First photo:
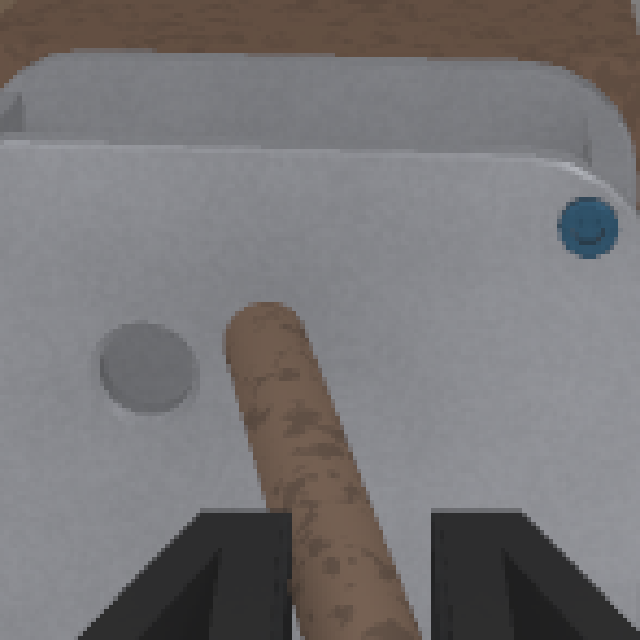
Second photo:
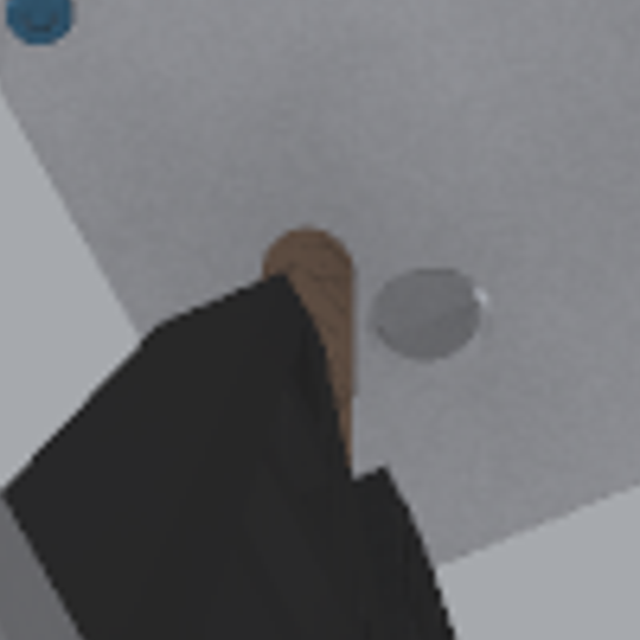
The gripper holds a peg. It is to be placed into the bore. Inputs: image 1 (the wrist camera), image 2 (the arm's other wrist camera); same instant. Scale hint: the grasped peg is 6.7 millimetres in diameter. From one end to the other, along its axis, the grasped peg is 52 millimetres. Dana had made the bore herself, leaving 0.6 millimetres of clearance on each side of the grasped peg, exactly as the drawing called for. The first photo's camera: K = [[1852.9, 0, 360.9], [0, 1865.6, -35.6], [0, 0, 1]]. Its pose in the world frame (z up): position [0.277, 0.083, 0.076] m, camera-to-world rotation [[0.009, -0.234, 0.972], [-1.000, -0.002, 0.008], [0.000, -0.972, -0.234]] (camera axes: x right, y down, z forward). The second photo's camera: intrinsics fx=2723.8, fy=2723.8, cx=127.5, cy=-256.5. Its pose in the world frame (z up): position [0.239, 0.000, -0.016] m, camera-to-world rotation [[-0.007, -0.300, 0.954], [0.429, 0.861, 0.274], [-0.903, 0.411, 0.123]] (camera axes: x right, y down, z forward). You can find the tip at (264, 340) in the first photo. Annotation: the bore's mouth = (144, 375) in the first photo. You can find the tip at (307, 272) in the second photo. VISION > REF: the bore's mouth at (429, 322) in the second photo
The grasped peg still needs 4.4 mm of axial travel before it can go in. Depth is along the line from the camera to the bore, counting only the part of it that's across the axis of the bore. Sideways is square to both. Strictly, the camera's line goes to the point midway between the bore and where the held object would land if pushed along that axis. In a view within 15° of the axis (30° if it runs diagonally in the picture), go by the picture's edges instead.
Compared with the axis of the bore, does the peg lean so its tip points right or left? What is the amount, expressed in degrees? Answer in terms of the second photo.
3.9° right
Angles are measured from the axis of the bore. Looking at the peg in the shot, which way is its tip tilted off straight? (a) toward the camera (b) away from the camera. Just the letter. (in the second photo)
b
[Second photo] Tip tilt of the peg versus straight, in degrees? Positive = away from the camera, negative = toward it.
+15.1°
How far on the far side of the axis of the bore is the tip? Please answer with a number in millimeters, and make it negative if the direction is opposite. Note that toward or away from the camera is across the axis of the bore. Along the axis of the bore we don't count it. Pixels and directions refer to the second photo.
-9.3
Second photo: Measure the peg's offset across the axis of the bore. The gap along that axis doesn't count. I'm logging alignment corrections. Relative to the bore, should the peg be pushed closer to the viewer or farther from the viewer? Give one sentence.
It should be pushed farther from the viewer.
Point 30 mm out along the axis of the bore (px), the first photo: (56, 574)
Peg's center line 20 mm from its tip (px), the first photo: (303, 460)
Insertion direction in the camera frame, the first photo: [0.09, -0.23, 0.97]
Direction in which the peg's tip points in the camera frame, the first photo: [-0.19, -0.22, 0.96]
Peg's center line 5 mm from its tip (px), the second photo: (306, 295)
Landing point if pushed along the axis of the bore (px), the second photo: (301, 239)
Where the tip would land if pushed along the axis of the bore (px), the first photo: (271, 317)
